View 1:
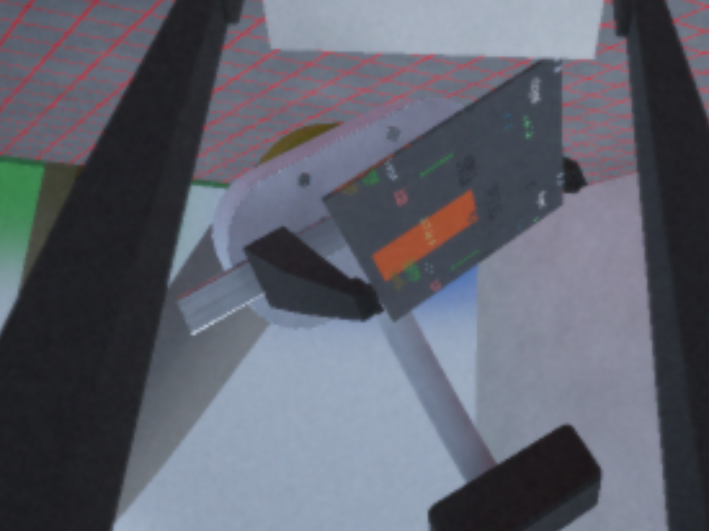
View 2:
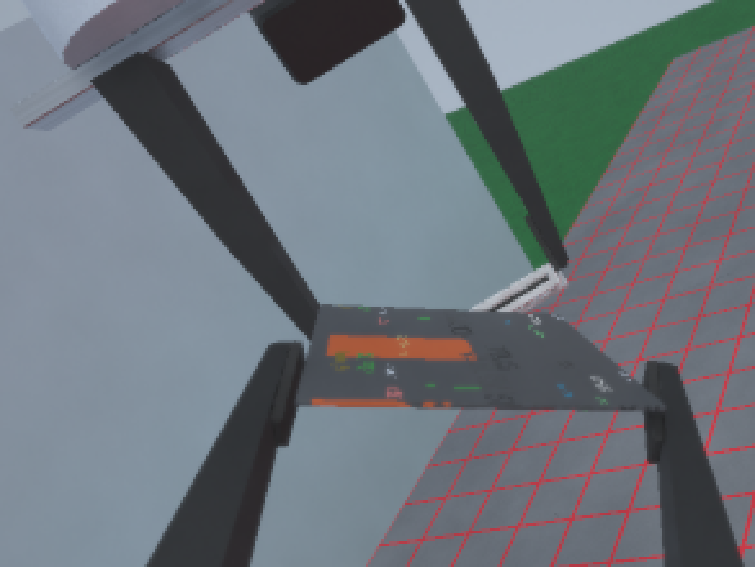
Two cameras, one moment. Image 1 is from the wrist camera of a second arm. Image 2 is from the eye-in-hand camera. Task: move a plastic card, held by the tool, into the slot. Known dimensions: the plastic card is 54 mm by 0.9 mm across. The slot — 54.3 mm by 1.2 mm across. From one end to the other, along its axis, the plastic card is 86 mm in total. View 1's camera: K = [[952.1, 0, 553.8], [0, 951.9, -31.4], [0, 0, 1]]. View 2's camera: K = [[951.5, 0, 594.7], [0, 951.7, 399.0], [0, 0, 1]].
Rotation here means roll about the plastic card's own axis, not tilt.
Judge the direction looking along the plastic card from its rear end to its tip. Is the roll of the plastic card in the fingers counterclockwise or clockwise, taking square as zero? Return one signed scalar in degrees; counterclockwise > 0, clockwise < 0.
0

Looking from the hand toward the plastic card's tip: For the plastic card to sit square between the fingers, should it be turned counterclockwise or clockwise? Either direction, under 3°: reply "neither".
neither

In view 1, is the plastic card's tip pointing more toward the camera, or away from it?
Toward
